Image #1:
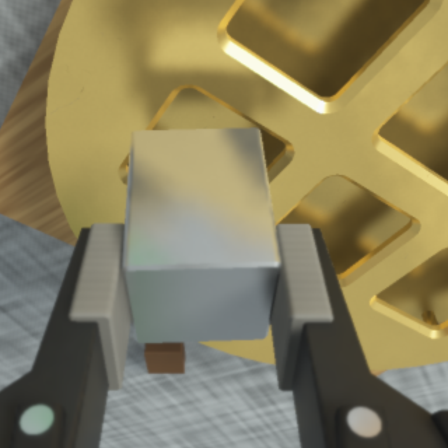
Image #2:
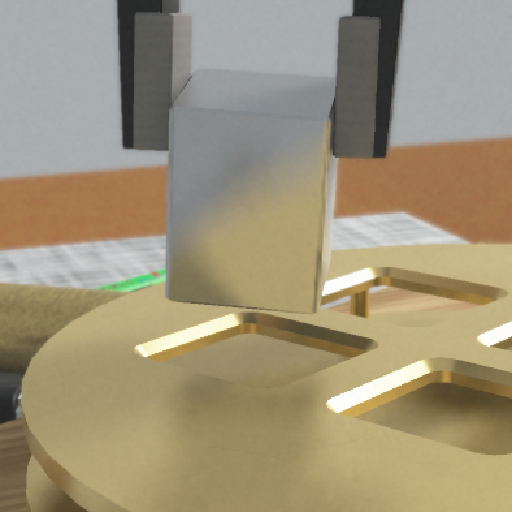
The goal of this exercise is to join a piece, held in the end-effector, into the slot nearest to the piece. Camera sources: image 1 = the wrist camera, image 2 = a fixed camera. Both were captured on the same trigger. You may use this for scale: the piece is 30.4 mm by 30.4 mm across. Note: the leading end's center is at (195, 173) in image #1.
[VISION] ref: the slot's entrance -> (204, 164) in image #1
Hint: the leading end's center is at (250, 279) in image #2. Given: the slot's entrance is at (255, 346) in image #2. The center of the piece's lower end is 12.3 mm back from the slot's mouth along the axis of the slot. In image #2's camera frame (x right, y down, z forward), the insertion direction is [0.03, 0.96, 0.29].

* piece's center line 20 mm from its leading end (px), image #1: (198, 235)

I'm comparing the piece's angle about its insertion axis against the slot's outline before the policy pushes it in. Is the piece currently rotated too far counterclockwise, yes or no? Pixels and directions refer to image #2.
Yes.

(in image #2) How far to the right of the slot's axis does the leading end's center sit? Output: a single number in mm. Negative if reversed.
-1.0

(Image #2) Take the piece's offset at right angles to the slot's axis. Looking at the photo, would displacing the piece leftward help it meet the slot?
No
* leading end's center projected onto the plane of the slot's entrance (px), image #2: (251, 337)
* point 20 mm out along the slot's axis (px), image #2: (255, 250)
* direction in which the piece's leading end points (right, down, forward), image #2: [-0.02, 0.91, 0.41]

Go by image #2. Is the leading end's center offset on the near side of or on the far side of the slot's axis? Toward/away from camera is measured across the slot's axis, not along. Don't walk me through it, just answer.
far side

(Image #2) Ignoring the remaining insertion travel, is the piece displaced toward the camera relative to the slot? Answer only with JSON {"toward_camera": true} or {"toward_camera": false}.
{"toward_camera": false}

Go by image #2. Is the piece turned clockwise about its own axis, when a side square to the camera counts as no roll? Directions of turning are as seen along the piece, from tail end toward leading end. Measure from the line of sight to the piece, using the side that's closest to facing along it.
yes
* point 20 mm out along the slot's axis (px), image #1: (202, 212)
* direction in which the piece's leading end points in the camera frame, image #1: [-0.03, -0.78, 0.63]
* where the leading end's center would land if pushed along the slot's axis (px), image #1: (197, 145)
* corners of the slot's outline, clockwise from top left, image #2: (136, 350), (247, 312), (375, 343), (265, 387)
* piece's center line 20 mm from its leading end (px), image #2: (254, 186)

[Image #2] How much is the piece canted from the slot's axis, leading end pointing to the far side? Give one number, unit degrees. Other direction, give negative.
+7

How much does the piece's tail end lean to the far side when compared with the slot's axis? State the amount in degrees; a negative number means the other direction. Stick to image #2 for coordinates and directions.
-7

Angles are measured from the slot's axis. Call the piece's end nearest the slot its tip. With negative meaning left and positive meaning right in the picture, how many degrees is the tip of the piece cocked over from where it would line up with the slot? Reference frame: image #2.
-3°

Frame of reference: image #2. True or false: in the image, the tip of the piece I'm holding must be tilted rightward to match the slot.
True
